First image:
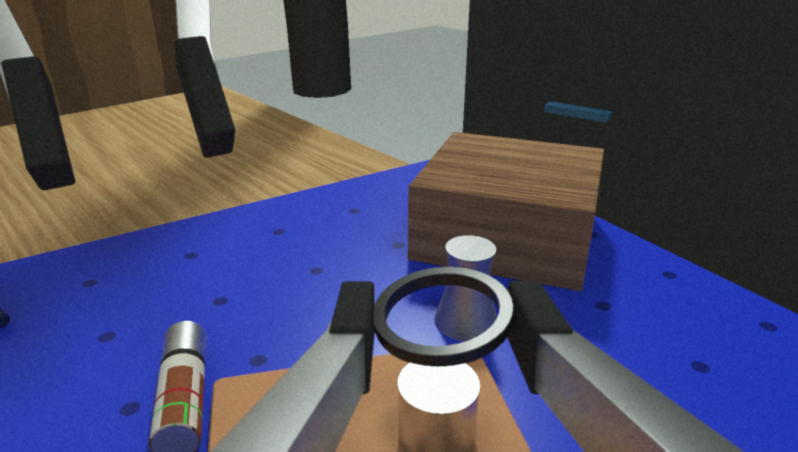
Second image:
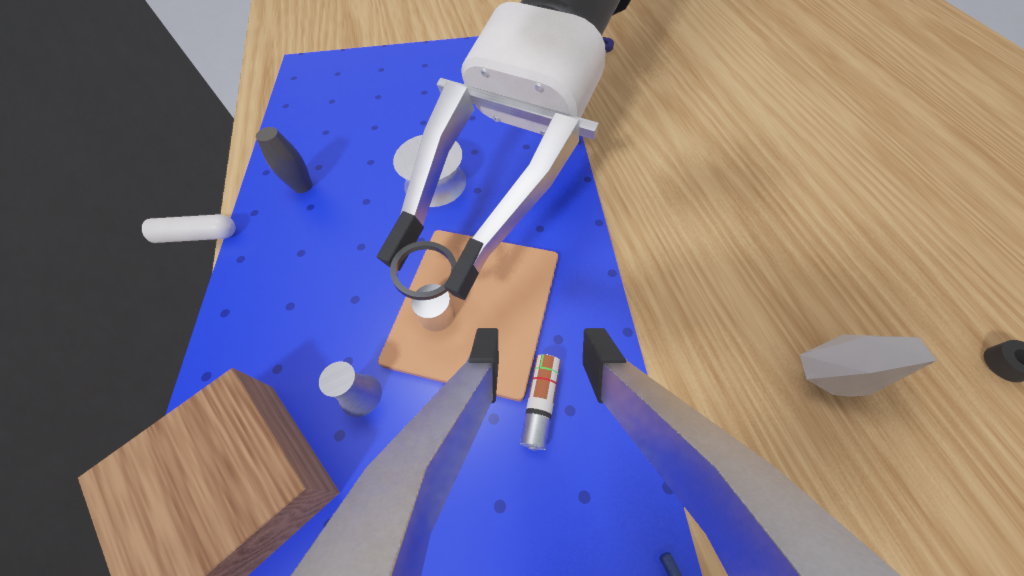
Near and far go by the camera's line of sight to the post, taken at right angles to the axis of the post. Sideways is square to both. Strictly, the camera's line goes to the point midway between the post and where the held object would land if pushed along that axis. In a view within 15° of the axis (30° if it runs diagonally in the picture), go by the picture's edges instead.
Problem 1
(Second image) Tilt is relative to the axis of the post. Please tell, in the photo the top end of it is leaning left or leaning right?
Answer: right
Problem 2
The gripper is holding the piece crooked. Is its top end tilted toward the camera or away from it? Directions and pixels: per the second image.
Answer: toward
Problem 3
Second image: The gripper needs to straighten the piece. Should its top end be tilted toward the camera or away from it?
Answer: away
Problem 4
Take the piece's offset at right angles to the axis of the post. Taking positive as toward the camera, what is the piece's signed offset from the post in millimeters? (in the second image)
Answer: -2.7 mm
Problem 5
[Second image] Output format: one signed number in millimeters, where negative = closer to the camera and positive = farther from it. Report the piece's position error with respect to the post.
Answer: 2.7
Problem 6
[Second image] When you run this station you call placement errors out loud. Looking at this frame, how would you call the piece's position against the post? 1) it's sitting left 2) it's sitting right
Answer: 2
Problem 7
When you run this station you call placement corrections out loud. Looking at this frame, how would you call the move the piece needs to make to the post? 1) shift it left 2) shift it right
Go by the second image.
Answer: 1
